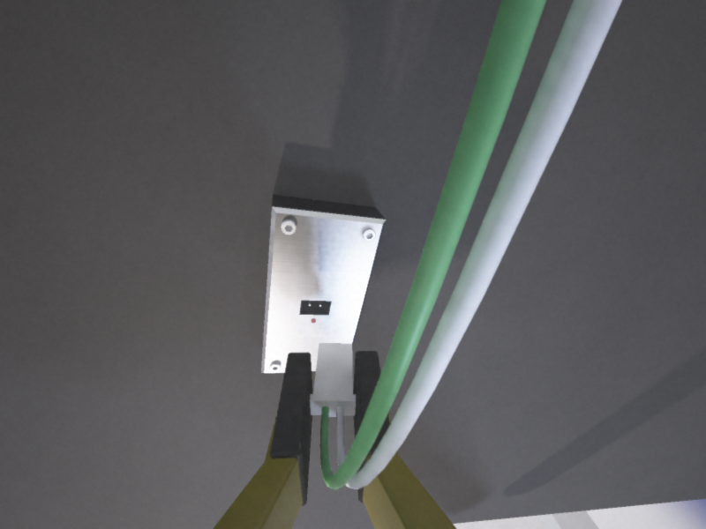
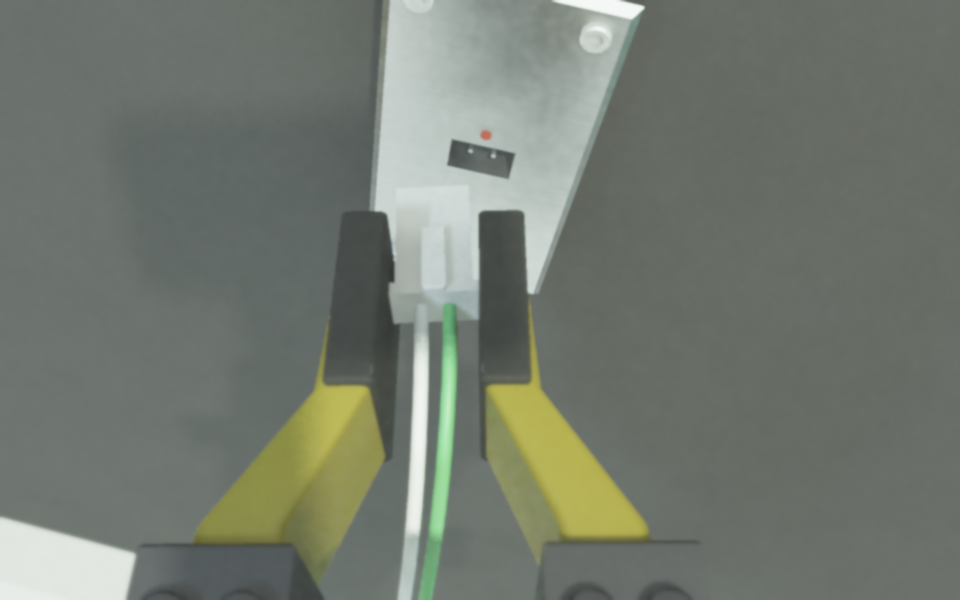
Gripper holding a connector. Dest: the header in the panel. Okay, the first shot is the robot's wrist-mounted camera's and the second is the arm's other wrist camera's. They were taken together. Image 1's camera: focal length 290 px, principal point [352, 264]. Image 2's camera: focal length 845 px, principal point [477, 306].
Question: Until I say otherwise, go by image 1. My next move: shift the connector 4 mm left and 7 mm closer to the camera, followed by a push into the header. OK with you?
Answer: Not yet. Tilt the connector's tail end 12 degrees right, pivoting on its tip. Twist it 10 degrees clockwise, as seen from its tail end. Then make that move, and push it straight in.
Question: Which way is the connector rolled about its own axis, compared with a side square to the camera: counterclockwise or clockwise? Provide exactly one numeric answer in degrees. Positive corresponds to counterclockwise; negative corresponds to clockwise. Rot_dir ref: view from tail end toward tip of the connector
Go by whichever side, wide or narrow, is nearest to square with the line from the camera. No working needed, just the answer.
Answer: 2
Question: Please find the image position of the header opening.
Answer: [315, 307]
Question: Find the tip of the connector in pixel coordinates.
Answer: [335, 349]
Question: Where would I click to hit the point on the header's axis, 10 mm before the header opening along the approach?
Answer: [318, 325]
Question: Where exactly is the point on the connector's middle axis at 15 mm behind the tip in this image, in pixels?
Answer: [333, 387]
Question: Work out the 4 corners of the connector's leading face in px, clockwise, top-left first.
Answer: [319, 342], [352, 342], [351, 355], [319, 355]
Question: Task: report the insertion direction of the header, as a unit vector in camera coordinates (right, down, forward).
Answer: [-0.22, -0.50, 0.84]
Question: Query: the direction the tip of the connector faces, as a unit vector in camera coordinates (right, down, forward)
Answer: [-0.01, -0.53, 0.85]
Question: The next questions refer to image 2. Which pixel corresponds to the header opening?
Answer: [480, 159]
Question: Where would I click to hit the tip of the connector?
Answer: [433, 200]
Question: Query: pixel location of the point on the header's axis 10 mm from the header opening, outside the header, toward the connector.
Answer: [471, 200]
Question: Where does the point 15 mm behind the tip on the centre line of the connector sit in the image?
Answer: [434, 271]
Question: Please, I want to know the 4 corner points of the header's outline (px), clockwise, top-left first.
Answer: [451, 138], [515, 153], [508, 179], [446, 165]
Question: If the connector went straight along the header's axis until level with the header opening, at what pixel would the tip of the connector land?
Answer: [451, 130]
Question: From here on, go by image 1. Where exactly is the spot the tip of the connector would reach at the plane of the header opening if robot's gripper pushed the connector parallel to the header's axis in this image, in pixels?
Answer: [328, 318]
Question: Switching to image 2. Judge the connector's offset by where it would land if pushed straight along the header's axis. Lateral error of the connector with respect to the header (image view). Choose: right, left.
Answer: Left
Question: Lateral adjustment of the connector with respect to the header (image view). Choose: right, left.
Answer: Right
